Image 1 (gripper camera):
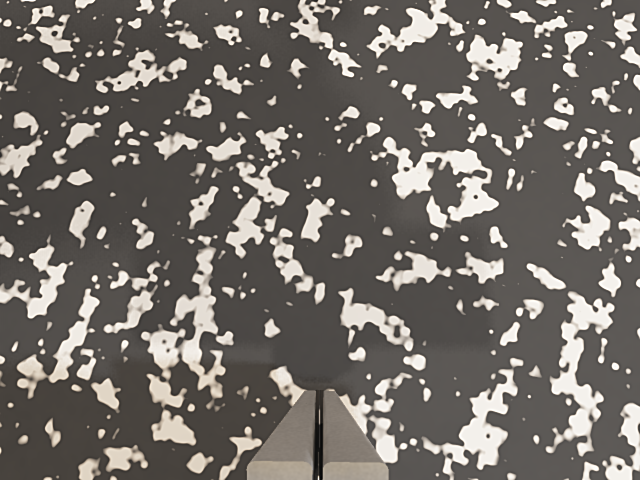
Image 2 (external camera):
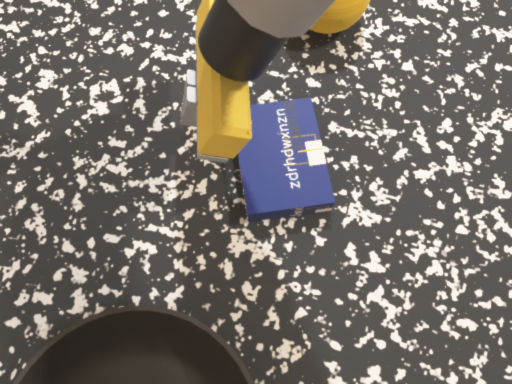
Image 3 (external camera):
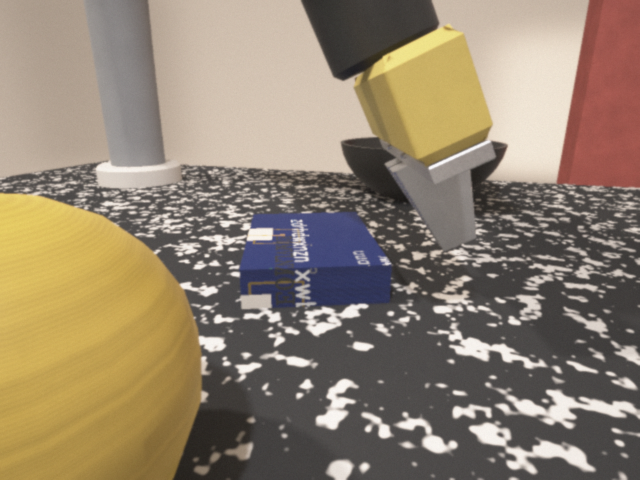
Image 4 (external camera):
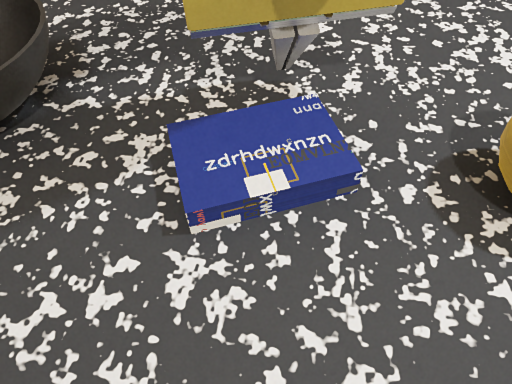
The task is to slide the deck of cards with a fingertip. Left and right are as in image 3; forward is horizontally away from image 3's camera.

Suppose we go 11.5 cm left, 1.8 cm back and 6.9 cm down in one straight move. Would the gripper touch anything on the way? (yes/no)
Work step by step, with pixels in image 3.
Path of the gripper's tip: (457, 242) to (212, 392)
Height above the table: 2.4 cm to -4.6 cm
After 2.4 cm, a finger hits the deck of cards at (387, 260).
Answer: yes
